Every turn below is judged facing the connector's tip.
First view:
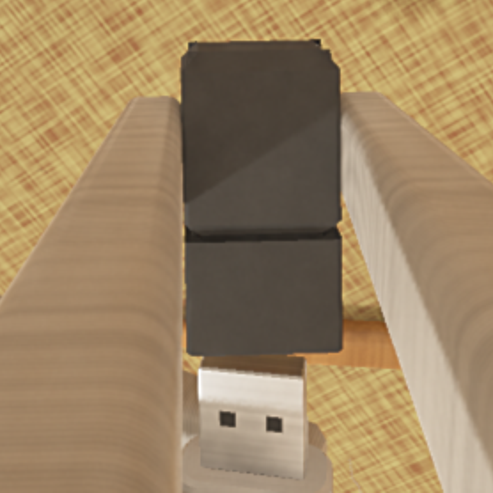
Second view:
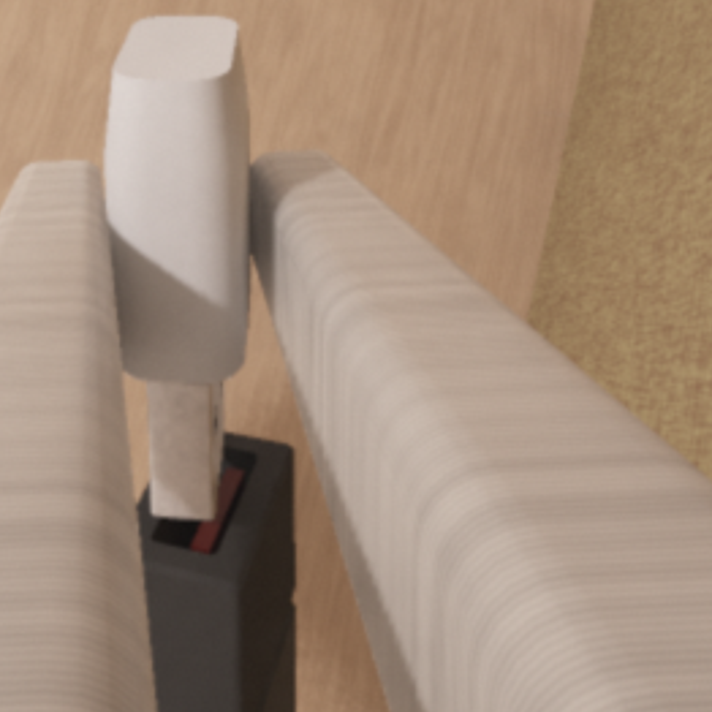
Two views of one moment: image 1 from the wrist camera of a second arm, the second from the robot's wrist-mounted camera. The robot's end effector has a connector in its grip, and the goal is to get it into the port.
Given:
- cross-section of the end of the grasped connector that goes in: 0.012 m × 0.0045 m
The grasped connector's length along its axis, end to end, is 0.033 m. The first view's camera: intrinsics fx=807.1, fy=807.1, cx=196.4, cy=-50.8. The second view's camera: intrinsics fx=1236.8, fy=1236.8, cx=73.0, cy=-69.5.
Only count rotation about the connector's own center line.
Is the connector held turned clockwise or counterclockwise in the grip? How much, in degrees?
11° counterclockwise
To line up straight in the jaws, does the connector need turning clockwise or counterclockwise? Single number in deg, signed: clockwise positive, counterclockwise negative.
11
